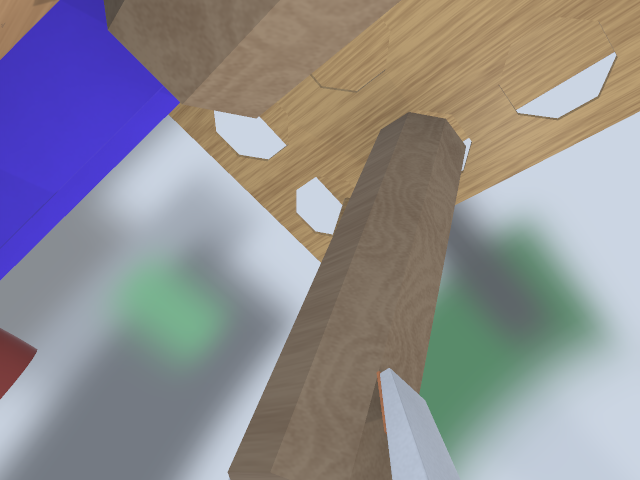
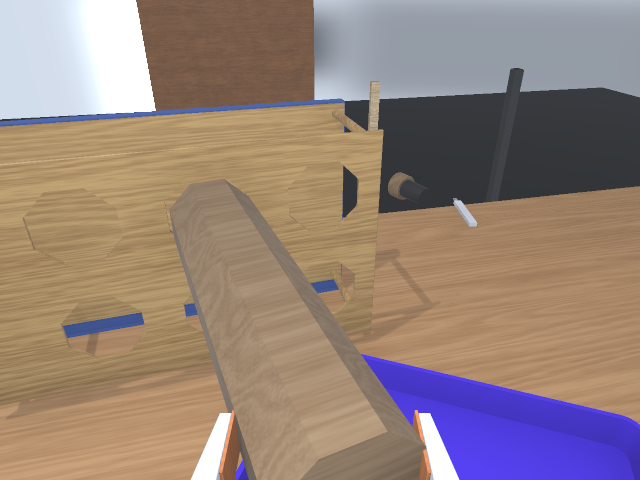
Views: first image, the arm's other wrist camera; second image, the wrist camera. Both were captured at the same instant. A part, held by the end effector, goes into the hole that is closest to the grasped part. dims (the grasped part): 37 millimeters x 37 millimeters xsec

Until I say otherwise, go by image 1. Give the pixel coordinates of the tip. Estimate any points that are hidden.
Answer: (419, 152)
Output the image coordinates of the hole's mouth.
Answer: (425, 151)
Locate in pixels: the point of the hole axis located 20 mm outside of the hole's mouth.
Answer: (422, 174)
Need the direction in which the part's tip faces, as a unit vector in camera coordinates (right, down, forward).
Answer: [0.31, -0.67, 0.68]
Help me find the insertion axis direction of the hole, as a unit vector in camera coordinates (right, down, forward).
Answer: [0.22, -0.62, 0.75]
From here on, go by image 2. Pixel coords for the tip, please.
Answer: (212, 217)
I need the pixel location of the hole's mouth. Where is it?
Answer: (208, 212)
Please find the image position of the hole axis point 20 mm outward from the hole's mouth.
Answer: (211, 231)
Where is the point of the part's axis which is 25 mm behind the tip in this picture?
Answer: (223, 241)
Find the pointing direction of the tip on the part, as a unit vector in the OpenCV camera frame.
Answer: [-0.40, -0.45, 0.80]
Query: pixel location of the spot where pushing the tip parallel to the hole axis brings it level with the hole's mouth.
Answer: (211, 215)
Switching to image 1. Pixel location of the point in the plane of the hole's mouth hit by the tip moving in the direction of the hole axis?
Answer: (419, 149)
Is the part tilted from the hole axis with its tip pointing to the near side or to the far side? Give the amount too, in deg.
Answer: 4 degrees to the near side
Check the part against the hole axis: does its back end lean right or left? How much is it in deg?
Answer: 6 degrees left
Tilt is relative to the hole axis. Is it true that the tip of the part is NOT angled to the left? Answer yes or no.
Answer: yes
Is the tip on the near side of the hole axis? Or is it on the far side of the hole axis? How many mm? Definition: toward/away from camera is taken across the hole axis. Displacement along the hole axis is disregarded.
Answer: 0 mm
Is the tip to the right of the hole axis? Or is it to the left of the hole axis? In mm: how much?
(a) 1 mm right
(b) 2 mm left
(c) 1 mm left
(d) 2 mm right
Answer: b
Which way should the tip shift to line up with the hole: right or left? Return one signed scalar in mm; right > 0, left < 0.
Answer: 2
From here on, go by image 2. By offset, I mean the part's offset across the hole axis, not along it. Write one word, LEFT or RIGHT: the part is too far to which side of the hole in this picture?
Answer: RIGHT
